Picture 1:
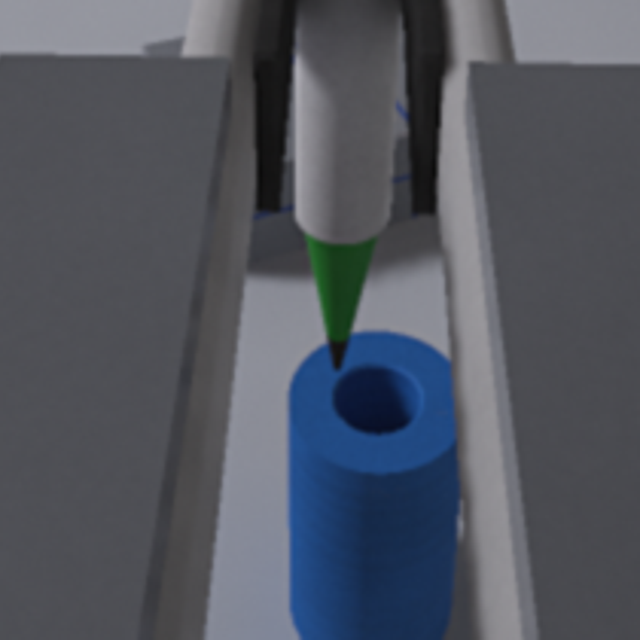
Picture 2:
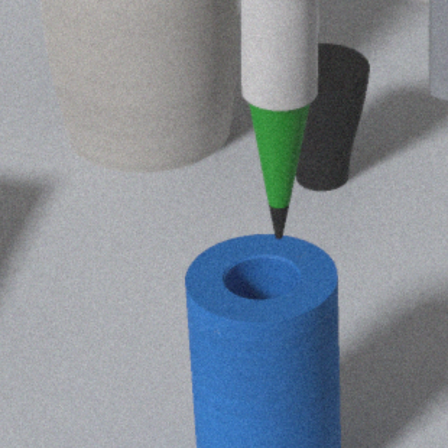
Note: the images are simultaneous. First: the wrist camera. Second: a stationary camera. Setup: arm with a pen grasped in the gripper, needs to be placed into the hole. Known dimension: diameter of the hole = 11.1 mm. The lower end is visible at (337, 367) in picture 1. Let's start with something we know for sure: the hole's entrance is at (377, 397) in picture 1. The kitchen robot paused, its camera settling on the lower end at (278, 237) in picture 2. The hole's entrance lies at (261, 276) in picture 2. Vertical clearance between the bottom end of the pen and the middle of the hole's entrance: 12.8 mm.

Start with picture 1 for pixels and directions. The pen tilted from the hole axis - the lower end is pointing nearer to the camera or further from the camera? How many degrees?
further, 1.8°
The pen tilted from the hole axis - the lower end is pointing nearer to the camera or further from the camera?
further
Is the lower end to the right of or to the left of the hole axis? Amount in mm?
left, 5.1 mm
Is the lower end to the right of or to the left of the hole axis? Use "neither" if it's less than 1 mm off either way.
left
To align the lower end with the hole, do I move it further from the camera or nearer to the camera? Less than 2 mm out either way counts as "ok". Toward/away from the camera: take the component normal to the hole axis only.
further
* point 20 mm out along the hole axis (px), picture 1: (382, 280)
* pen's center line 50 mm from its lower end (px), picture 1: (348, 21)
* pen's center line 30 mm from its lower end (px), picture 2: (279, 58)
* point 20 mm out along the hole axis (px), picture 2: (256, 166)
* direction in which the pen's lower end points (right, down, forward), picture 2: [-0.06, 0.84, 0.54]
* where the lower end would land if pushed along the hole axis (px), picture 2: (281, 308)
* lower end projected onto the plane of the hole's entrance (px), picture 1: (336, 442)
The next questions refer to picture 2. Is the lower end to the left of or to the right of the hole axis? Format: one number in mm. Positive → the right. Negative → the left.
2.8
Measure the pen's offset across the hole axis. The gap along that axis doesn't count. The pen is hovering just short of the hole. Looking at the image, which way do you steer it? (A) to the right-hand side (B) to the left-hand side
B
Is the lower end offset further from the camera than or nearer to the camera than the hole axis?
nearer
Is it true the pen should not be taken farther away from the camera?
No
